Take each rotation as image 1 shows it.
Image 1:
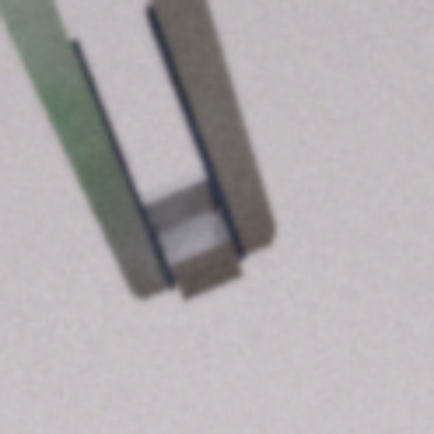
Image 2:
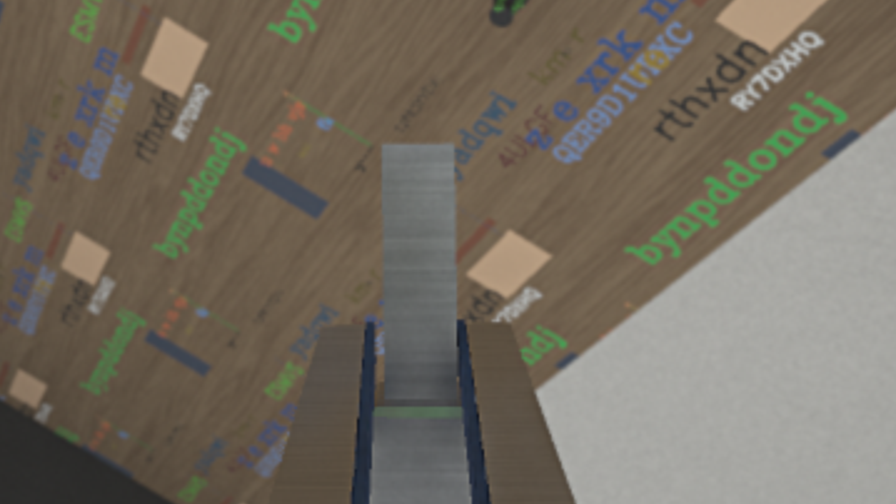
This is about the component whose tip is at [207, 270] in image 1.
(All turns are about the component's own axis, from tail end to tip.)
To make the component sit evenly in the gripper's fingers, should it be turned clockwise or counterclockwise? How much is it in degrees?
0°
